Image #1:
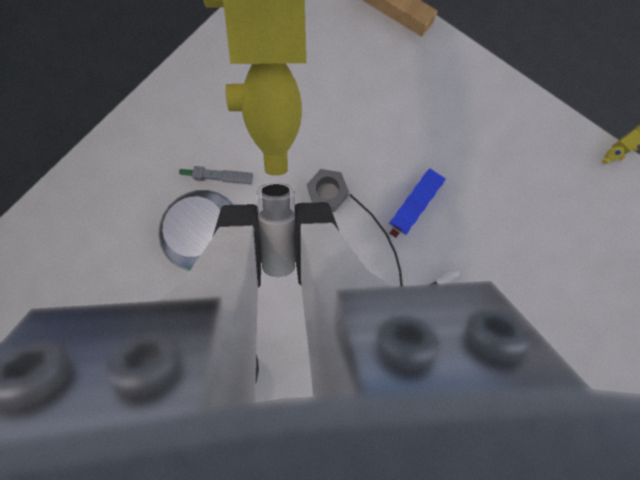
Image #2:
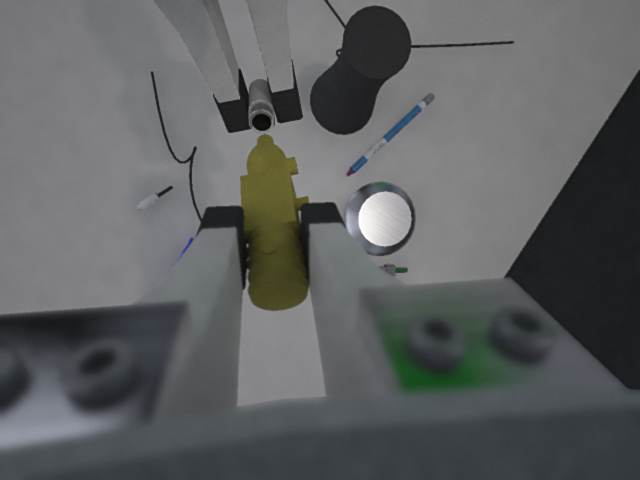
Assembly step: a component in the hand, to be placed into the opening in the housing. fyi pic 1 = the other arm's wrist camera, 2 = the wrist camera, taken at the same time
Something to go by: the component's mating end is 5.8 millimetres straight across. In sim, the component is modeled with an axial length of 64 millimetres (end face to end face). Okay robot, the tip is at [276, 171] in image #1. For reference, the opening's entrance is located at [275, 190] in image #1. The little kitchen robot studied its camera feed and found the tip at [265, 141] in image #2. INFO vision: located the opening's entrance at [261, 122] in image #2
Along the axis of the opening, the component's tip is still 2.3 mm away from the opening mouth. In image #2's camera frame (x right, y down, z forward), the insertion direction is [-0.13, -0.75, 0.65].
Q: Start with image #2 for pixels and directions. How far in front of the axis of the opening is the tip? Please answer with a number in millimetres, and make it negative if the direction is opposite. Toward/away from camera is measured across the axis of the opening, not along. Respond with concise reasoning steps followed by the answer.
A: Image #2: tip at [265, 141], opening at [261, 122]
Image #1: tip at [276, 171], opening at [275, 190]
Let g be the gap along the axis, d the offset away from image #2's camera, and s the offset to the right in image #2
s ≈ 1.0 mm
In image #2 it looks 6.2 mm out along the axis: 0.5 g + 0.87 d - 0.01 s = 6.2
In image #1 it looks 4.6 mm out along the axis: 0.9 g + 0.43 d + 0.1 s = 4.6
Solving: g = 2.2 mm, d = 5.9 mm
Answer: -5.9
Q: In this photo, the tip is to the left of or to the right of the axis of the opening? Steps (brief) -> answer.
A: Tip at [265, 141], opening at [261, 122]
Gap along the axis ≈ 2.3 mm
Pushed straight in, it lands at [265, 137]
Its miss has a component of 2.8 px to the right
Scale that way ≈ 2.89 px/mm
Offset = 2.8 / 2.89 = 1.0 mm
Answer: Right
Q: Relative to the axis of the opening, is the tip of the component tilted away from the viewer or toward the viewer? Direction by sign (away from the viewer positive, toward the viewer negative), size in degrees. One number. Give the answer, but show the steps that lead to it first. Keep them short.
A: If it were straight, the component would be seen about 33° from end-on
It's seen about 33° from end-on
Its tail end leans 33 - 33 = 0°
Answer: 0
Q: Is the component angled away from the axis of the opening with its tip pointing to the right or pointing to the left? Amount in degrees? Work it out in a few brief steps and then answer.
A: Tip at [265, 141]
50 mm back along its center line: [275, 250]
If it were straight, that would be at [269, 250]
The difference has a component of 5.7 px to the right
At about 3.91 px/mm, that's 5.7 / 3.91 = 1.5 mm
Its tail end leans asin(1.5 / 50) = 2° that way, so its tip points to the left
Answer: Left, 2°
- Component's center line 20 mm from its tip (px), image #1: [270, 83]
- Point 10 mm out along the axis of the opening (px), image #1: [274, 148]
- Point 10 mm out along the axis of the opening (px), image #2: [262, 138]
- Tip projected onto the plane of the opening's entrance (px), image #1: [276, 179]
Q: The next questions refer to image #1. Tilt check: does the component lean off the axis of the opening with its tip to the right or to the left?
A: Right
